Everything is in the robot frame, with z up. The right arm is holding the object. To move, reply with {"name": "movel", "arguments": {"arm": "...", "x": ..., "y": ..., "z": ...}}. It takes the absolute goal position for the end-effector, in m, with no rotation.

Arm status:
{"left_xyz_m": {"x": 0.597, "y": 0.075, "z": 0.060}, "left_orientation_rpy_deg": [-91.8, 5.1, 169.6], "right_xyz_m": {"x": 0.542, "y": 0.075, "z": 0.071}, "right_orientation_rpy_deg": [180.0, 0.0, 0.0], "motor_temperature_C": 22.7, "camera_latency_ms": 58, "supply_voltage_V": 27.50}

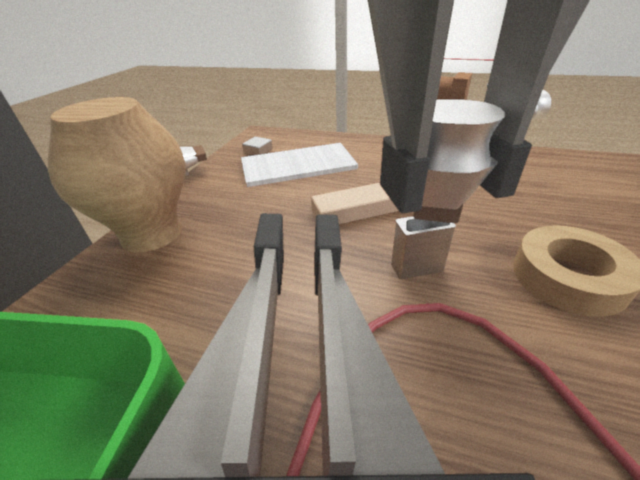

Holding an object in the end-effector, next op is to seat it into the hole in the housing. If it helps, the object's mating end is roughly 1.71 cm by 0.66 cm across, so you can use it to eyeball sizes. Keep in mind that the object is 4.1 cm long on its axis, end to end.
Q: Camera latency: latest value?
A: 58 ms
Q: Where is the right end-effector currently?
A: {"x": 0.542, "y": 0.075, "z": 0.071}
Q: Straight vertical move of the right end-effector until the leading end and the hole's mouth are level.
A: {"name": "movel", "arguments": {"arm": "right", "x": 0.542, "y": 0.075, "z": 0.066}}
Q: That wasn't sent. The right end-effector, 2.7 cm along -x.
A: {"name": "movel", "arguments": {"arm": "right", "x": 0.515, "y": 0.075, "z": 0.071}}
